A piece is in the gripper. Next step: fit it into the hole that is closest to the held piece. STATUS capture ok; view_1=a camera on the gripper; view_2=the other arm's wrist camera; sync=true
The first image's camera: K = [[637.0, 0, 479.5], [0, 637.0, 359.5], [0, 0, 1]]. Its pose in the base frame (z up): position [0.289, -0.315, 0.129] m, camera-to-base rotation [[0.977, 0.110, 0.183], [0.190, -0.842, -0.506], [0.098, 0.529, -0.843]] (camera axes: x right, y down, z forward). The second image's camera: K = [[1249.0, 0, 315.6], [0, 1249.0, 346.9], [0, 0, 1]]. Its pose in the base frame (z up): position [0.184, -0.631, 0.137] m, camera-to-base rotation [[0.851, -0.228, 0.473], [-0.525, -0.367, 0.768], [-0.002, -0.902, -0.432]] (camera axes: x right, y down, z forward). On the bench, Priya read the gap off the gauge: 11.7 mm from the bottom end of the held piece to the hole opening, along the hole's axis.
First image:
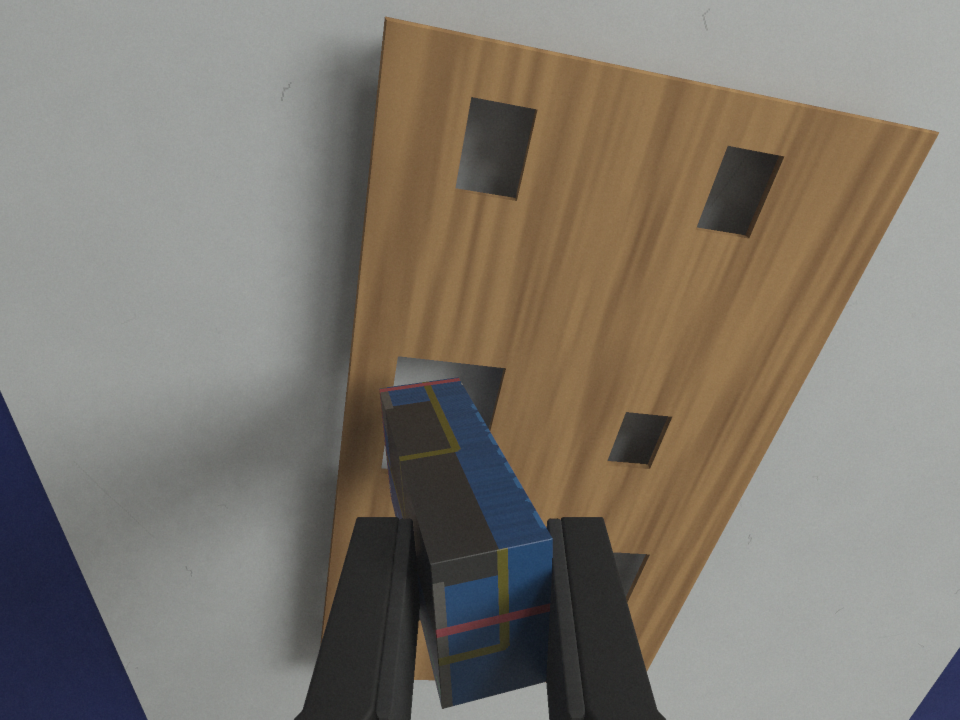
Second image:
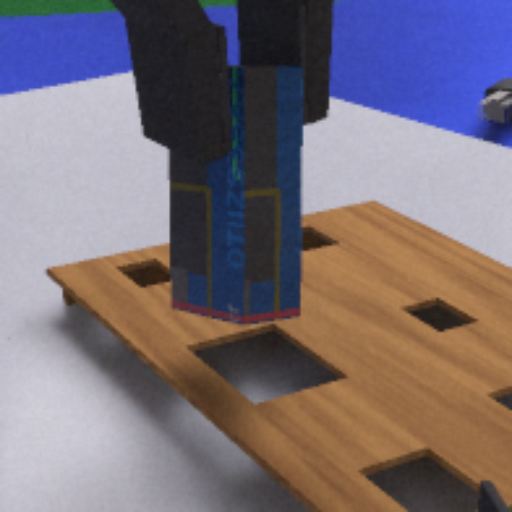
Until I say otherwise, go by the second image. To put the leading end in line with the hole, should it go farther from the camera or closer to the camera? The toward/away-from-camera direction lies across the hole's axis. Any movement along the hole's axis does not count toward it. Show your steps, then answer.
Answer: The second image: leading end at [234, 312], hole at [264, 361]
The first image: leading end at [423, 437], hole at [440, 423]
Let g be the gap along the axis, d the offset away from the second image's camera, and s the offset to the right in the second image
s ≈ -6.5 mm
In the second image it looks 11.2 mm out along the axis: 0.9 g + 0.44 d + 0.01 s = 11.2
In the first image it looks 2.8 mm out along the axis: 0.61 g - 0.6 d + 0.52 s = 2.8
Solving: g = 11.7 mm, d = 1.6 mm
Answer: Closer
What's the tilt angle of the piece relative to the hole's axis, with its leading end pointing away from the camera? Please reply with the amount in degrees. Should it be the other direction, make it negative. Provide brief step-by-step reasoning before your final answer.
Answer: If it were straight, the piece would be seen about 66° from end-on
It's seen about 79° from end-on
Its tail end leans 79 - 66 = 13° farther from the camera, so its leading end points closer to the camera
Answer: -13
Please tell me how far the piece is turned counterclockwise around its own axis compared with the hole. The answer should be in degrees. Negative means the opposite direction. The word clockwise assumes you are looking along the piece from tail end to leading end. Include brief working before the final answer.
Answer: Across its leading end, its midline runs from [206, 316] to [262, 308]
Matched to the hole, that would run from [202, 315] to [266, 309]
So it's rolled about 11° counterclockwise
Answer: 11
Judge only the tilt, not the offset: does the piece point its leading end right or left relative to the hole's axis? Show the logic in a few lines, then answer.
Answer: Leading end at [234, 312]
50 mm back along its center line: [234, 87]
If it were straight, that would be at [227, 94]
The difference has a component of 6.4 px right
At about 4.69 px/mm, that's 6.4 / 4.69 = 1.4 mm
Its tail end leans asin(1.4 / 50) = 2° that way, so its leading end points left
Answer: Left
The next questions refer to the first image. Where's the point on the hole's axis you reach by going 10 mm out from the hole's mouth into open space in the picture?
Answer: [442, 450]
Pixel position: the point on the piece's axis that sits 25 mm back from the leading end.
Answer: [448, 504]
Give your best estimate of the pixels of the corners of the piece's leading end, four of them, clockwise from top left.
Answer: [379, 388], [458, 376], [463, 482], [390, 495]
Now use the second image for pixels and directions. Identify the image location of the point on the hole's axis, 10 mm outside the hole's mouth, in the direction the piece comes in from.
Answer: [263, 321]
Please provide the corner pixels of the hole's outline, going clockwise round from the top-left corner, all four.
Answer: [184, 346], [273, 323], [349, 377], [254, 404]
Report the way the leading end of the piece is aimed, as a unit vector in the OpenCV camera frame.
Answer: [-0.01, 0.98, 0.21]
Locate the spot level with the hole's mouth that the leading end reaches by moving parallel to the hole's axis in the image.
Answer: [236, 358]
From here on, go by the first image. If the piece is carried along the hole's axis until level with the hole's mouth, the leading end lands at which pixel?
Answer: [422, 405]
